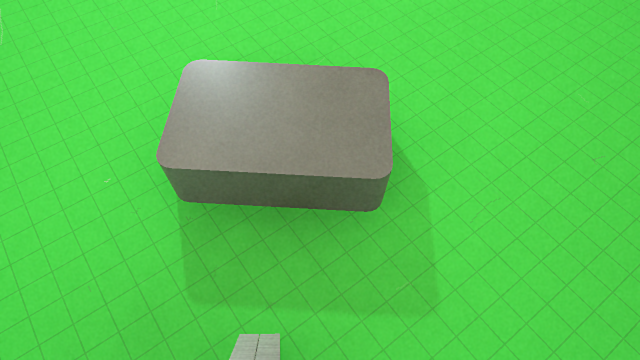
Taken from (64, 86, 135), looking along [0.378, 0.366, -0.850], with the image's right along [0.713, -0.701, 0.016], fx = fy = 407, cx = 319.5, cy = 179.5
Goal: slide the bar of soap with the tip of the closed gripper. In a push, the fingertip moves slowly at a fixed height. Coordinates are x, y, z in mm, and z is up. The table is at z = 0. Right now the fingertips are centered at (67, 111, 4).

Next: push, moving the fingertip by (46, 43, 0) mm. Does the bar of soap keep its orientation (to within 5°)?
Yes.

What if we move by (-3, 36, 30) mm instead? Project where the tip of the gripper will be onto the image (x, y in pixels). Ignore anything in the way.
(152, 235)

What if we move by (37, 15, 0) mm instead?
(314, 239)
